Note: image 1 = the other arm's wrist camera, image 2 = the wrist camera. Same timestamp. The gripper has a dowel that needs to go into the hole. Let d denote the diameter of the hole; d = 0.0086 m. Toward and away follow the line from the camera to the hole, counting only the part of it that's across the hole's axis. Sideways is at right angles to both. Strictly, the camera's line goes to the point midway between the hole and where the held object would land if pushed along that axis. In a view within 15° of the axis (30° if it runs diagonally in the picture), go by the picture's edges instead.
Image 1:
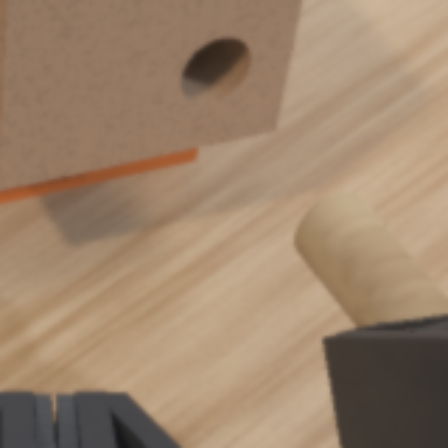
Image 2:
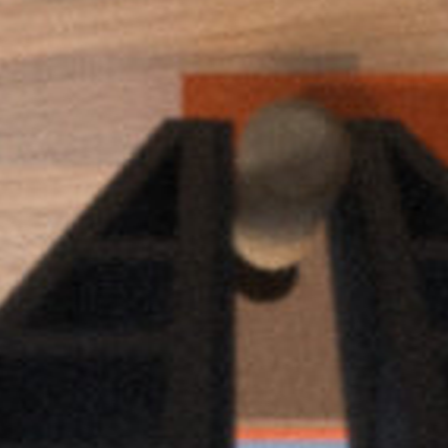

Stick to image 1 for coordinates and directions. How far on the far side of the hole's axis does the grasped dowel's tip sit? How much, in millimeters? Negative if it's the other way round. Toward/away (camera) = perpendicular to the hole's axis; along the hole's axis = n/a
0.3
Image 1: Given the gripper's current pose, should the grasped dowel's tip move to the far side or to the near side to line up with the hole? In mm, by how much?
0.3 mm to the near side
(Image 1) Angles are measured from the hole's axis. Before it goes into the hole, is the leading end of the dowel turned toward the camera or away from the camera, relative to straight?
away
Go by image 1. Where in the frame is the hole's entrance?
(215, 71)
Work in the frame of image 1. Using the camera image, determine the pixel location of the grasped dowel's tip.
(325, 220)
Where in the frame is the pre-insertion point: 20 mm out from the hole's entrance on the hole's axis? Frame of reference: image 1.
(300, 180)
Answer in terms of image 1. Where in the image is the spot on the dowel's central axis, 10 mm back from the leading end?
(374, 280)
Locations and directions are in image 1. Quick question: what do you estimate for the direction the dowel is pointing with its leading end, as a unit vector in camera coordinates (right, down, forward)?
[-0.36, -0.69, 0.63]
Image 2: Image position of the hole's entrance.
(263, 267)
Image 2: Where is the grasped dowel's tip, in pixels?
(272, 228)
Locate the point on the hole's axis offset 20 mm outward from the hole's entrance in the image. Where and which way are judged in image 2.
(268, 242)
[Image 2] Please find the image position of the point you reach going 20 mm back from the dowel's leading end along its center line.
(279, 202)
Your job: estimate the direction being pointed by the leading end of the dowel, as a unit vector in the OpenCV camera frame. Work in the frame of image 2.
[-0.01, 0.11, 0.99]
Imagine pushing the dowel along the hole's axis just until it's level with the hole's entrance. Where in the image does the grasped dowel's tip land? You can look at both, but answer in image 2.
(265, 262)
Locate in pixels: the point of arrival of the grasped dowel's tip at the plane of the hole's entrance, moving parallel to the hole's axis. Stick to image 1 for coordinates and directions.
(213, 76)
